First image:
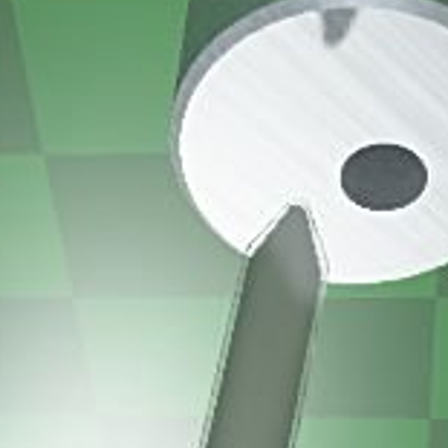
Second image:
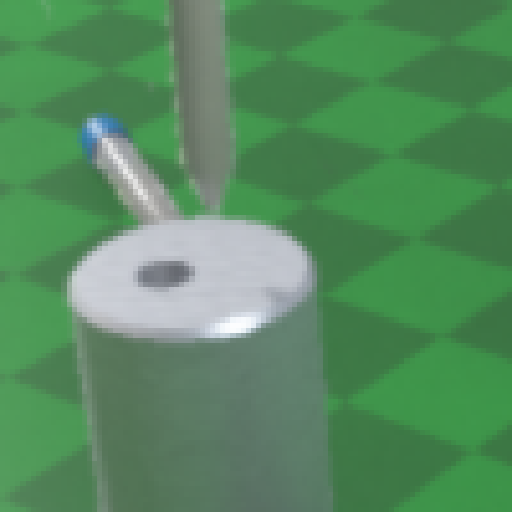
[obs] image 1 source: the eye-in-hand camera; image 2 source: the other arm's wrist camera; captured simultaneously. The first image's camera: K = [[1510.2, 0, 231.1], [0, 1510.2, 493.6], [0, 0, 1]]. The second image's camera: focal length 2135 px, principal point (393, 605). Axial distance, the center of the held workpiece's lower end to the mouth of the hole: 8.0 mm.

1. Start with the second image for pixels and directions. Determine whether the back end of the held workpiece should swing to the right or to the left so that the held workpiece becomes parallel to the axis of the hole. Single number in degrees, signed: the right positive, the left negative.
-1
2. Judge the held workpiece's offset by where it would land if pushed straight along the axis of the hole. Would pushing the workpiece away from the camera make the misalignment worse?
Yes
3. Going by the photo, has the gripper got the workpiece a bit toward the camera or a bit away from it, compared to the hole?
A bit away from the camera, 3 mm.
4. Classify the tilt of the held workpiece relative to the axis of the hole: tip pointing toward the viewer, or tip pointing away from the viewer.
toward
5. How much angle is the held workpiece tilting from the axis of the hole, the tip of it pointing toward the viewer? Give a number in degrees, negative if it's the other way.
9
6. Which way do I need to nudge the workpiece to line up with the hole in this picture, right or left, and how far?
Left, 8 mm
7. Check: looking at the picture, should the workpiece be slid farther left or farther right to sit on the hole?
Farther left
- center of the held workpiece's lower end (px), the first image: (298, 204)
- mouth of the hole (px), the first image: (383, 178)
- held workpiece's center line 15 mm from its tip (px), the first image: (273, 323)
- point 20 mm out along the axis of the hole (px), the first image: (381, 317)
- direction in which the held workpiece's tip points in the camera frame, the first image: [0.18, -0.84, 0.52]
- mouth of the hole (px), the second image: (164, 274)
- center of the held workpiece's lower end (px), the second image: (212, 211)
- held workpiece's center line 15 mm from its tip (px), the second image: (204, 113)
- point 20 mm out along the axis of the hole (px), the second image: (150, 152)
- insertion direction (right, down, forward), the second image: [0.04, 0.80, 0.60]
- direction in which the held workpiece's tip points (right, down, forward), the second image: [0.04, 0.88, 0.47]
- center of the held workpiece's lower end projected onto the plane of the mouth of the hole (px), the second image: (217, 258)
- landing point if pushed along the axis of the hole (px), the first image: (302, 152)
